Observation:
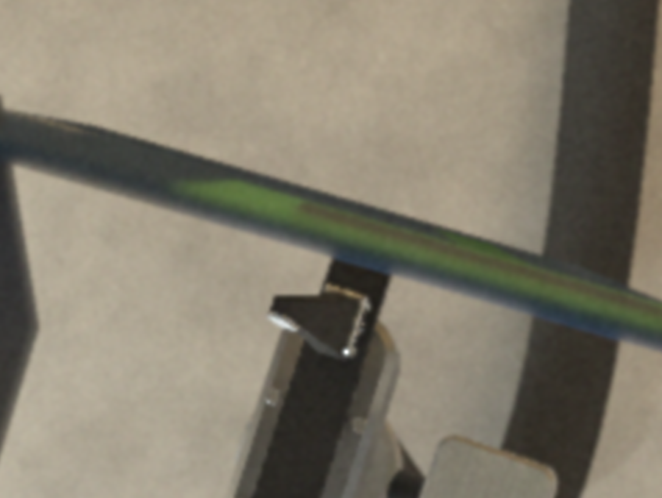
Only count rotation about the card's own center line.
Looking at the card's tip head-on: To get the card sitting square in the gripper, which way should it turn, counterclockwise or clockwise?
clockwise
